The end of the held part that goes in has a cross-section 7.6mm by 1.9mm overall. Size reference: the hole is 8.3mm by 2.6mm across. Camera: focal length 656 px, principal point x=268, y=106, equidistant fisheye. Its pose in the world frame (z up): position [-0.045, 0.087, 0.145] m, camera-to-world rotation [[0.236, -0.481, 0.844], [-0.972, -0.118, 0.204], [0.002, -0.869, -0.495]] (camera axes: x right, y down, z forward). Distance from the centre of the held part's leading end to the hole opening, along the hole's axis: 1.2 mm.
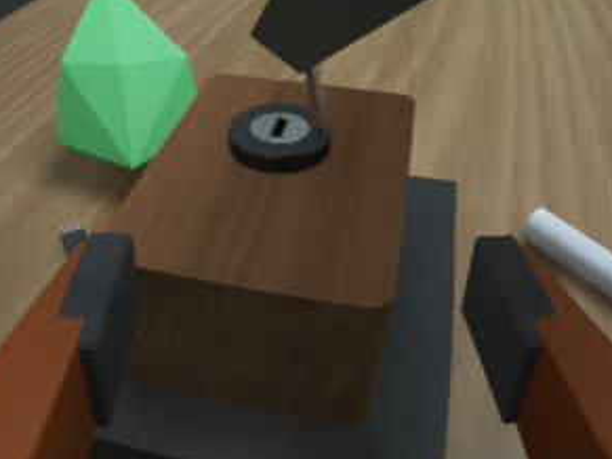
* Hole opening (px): x=279, y=127
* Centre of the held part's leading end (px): x=322, y=131
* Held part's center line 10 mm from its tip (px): x=316, y=92
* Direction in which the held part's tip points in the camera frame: [0.16, 0.88, 0.45]
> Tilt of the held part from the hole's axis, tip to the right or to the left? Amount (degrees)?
9.6° right
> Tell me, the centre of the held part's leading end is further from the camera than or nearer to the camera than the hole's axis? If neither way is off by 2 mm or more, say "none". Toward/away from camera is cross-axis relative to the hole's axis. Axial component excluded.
Nearer
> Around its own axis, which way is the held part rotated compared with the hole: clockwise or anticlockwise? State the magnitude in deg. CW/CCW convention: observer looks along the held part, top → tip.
Can't tell exactly from this view: somewhere between 20.0° clockwise and 9.0° anticlockwise. I'd look again from closer, or from another side.
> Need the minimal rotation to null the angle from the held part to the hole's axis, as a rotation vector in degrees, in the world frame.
[10, 0, 0]
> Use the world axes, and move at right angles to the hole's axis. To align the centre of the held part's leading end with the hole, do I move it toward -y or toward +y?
+y
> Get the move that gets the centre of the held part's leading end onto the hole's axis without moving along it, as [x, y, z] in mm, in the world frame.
[1.2, 10.2, 0.0]
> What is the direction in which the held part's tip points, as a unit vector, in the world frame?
[0.00, -0.17, -0.99]
